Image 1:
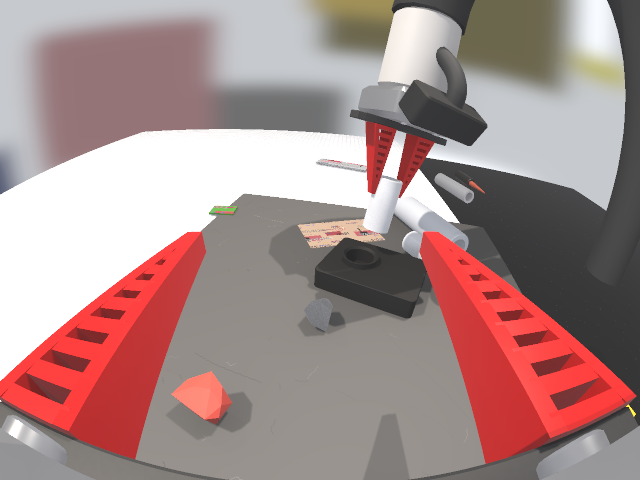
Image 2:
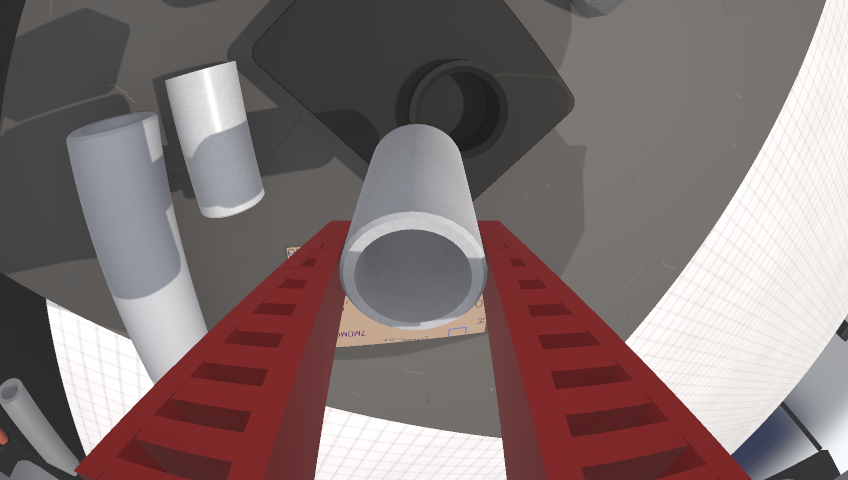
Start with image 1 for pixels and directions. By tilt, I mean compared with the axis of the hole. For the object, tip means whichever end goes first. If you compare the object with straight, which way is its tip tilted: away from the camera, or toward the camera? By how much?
Toward the camera, 9 degrees
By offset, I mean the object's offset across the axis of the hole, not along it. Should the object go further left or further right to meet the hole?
left
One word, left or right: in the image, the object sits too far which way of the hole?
right
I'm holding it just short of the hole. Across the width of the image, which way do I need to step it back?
To the left.
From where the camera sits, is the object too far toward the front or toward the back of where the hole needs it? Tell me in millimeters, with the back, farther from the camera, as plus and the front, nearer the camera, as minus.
+18 mm
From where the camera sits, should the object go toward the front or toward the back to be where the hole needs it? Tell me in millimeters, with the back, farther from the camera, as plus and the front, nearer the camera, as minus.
-18 mm
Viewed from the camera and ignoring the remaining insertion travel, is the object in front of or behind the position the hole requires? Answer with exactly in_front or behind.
behind
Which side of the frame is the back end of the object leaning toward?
Right
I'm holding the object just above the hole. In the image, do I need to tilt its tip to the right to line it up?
Yes
